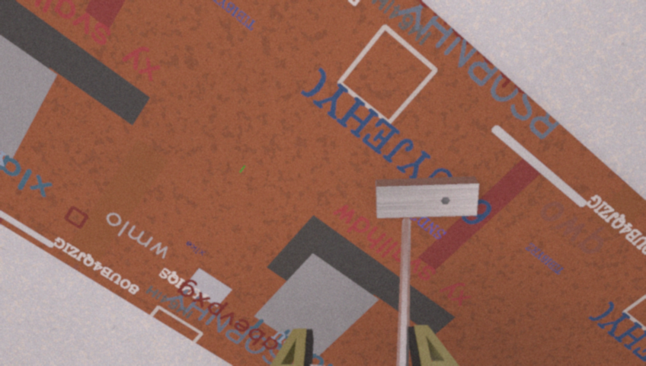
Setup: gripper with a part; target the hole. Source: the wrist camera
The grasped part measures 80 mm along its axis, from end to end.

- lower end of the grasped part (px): (406, 220)
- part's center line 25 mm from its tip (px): (405, 259)
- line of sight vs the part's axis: 36°
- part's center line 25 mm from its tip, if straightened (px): (412, 252)
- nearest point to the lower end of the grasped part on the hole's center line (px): (454, 222)
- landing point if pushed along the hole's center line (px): (402, 198)
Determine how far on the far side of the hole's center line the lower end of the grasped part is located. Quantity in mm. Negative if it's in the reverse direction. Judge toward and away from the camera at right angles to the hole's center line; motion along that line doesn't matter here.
-7
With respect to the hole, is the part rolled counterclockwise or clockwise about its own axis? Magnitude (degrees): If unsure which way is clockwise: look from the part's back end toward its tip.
Can't tell exactly from this view: somewhere between 27° clockwise and 7° counterclockwise. I'd look again from closer, or from another side.
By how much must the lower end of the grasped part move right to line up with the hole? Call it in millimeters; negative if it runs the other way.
19
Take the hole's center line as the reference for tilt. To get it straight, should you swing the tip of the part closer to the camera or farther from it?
farther
